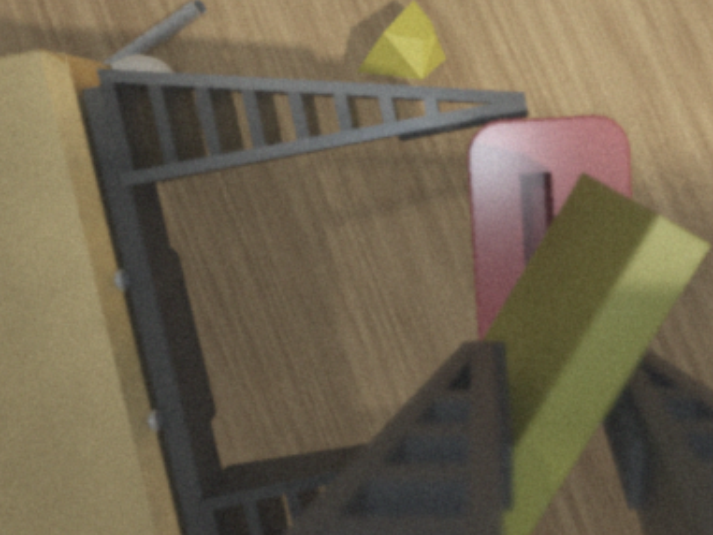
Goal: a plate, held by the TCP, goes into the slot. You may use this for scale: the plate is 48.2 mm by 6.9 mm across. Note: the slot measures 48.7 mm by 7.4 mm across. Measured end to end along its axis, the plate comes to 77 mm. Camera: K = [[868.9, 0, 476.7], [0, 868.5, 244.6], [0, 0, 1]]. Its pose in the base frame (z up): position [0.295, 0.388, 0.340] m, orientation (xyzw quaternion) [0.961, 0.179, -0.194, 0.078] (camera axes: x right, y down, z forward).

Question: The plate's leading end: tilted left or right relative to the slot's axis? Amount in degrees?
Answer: 0°
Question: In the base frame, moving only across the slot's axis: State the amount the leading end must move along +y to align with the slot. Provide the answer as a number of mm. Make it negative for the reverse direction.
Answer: -1.6
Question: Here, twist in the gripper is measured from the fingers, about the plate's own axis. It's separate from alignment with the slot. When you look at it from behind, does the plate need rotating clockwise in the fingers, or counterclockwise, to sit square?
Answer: counterclockwise
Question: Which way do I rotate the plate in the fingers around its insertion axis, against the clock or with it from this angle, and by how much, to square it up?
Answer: Against the clock, 31°
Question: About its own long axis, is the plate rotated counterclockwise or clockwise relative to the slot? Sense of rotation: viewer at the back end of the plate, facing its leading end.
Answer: clockwise
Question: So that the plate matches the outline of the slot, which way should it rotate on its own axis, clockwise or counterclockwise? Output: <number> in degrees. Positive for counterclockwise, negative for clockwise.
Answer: 33
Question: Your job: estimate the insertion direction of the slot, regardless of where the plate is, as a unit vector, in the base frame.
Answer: [-0.38, -0.12, -0.92]
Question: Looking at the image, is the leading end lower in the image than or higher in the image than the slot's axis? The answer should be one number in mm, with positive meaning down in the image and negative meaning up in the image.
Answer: -2.6
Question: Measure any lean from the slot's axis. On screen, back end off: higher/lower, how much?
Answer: Lower, 2°
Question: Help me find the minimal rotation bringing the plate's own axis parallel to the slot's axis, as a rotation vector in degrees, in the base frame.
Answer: [-2, -1, 1]
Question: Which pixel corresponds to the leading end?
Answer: [535, 283]
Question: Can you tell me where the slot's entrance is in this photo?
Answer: [541, 279]
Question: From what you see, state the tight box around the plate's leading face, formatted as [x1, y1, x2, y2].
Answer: [461, 171, 611, 390]
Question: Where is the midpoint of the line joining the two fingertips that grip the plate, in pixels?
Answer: [548, 365]
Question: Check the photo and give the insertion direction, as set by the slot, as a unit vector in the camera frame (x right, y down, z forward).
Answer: [0.01, -0.11, 0.99]
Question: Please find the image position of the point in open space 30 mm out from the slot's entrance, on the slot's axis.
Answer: [551, 302]
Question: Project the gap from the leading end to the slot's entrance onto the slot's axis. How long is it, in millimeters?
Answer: Can't tell exactly when looking along the axis: about 11 to 32 mm. A side view would help.
